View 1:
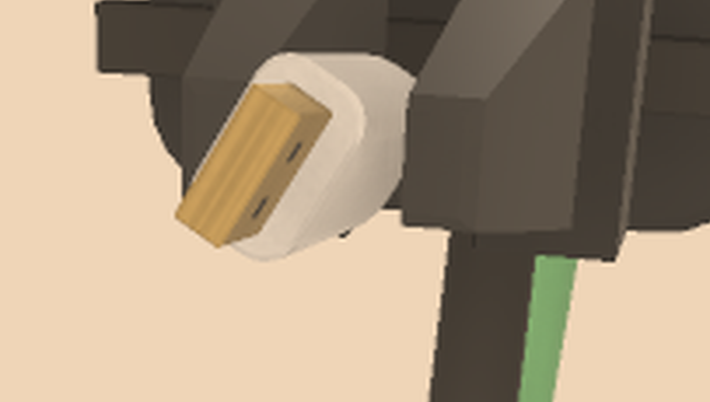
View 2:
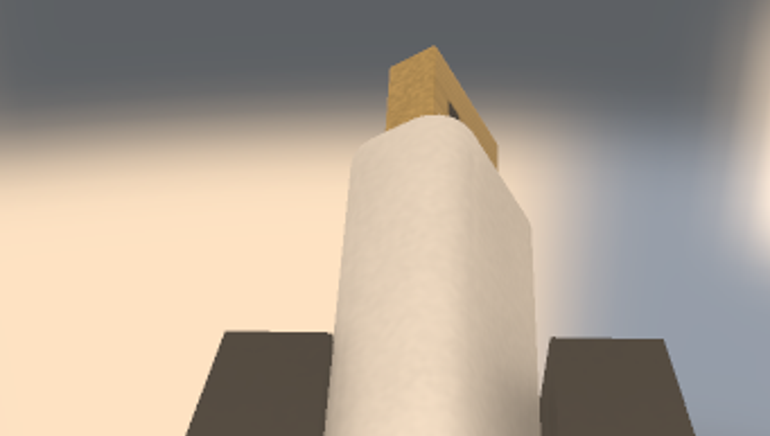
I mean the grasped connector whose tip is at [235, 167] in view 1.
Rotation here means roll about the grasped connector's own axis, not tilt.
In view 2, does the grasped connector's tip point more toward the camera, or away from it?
Away
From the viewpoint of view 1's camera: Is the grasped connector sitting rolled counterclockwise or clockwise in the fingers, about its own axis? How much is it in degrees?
Clockwise, 29°
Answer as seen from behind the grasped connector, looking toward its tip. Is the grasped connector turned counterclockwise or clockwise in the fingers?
Counterclockwise
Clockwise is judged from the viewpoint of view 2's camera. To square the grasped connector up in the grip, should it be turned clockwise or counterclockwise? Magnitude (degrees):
Clockwise, 29°
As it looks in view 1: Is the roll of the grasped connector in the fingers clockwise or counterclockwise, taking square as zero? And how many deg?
Clockwise, 29°
